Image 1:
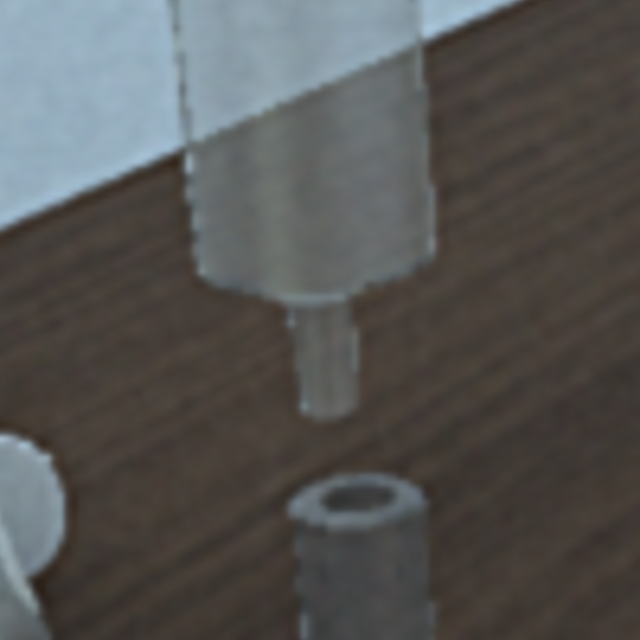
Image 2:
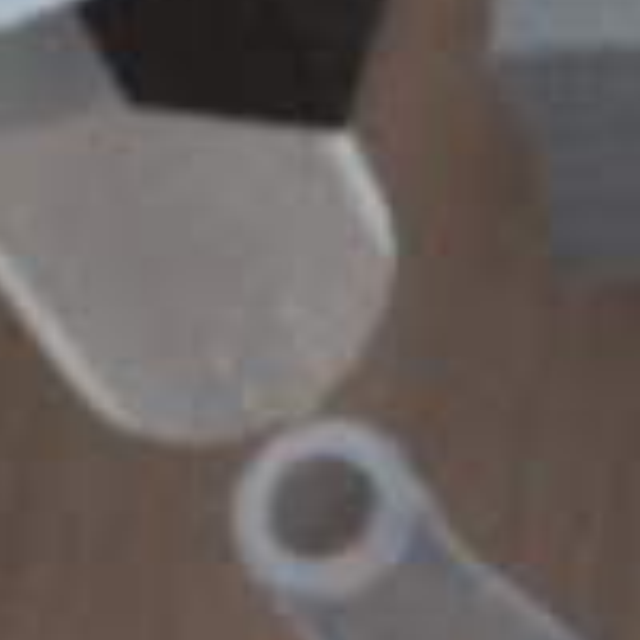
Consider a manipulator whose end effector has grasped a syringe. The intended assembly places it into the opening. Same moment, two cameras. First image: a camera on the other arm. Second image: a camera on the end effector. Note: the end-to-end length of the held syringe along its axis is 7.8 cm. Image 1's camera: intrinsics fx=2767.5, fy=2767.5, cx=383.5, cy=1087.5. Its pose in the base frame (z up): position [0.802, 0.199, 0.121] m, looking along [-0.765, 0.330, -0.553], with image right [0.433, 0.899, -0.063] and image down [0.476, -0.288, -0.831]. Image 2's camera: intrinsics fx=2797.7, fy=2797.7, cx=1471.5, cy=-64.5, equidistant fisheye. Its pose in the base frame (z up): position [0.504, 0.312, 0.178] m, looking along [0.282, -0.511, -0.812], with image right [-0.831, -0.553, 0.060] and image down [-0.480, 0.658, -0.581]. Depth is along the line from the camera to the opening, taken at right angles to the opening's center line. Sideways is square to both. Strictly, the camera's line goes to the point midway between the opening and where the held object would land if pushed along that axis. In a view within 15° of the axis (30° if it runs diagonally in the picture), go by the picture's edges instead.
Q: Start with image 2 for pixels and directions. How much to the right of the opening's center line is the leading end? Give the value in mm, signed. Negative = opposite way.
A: 2.4

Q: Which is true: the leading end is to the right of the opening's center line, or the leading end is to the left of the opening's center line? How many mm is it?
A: 2.4 mm right

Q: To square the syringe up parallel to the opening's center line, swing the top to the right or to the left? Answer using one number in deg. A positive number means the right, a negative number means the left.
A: 0
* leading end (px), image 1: [328, 409]
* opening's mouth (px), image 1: [357, 497]
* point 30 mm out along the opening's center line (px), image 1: [333, 153]
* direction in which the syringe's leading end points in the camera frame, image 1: [0.07, 0.83, 0.55]
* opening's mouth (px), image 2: [321, 505]
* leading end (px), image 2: [288, 387]
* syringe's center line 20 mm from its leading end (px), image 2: [179, 211]
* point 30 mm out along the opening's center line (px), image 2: [153, 260]
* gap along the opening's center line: 9.2 mm
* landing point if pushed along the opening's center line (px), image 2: [334, 456]
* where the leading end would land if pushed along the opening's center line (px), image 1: [336, 510]
